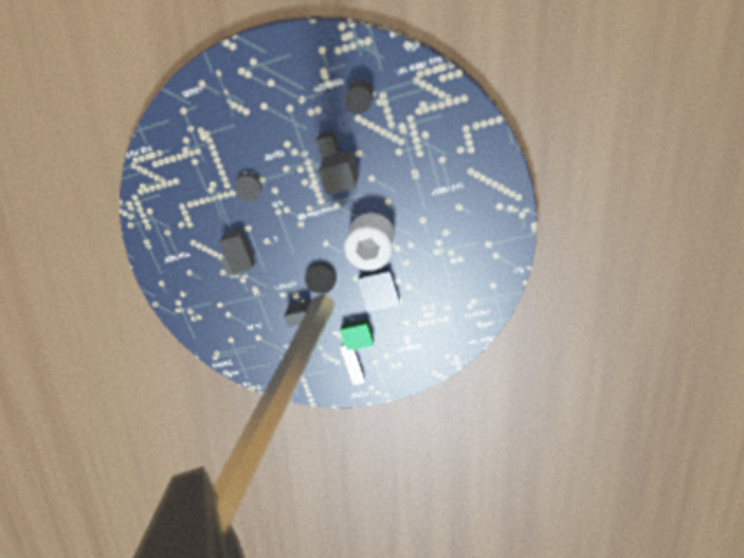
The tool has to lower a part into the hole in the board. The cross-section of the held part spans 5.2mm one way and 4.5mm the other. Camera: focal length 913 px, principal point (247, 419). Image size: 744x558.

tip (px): (324, 303)
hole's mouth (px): (367, 249)
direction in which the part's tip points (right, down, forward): [0.30, -0.56, 0.77]

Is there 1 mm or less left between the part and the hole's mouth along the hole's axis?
no
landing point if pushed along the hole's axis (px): (333, 272)
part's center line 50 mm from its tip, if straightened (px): (278, 458)

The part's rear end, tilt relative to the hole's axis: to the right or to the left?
left

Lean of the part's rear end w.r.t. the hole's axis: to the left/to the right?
left

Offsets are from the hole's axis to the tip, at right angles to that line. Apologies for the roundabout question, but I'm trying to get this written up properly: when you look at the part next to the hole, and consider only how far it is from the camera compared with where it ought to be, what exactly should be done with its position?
Move it closer to the camera

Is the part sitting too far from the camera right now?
Yes

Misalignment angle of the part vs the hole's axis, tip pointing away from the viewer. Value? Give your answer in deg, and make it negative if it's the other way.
1
